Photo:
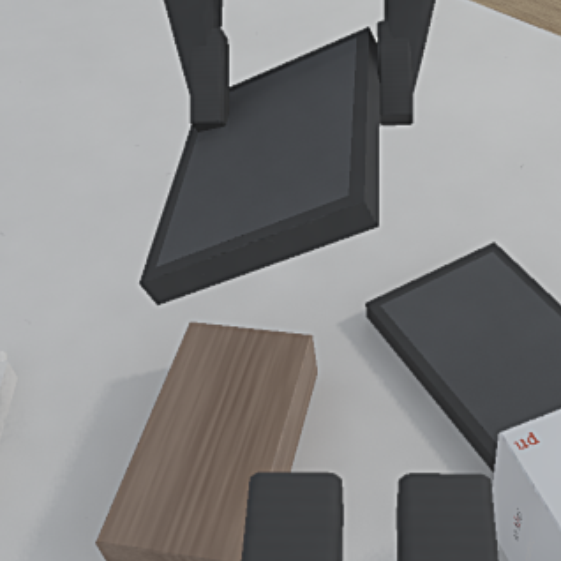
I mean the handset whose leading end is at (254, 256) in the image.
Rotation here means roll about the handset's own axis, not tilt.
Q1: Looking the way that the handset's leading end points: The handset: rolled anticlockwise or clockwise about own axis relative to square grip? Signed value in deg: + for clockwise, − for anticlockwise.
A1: +22
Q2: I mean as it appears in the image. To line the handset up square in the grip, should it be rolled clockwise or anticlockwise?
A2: clockwise
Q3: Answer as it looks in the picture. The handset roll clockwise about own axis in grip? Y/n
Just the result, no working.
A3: no
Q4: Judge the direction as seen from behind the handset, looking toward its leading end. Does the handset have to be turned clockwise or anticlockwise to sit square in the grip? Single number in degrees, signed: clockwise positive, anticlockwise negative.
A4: -22
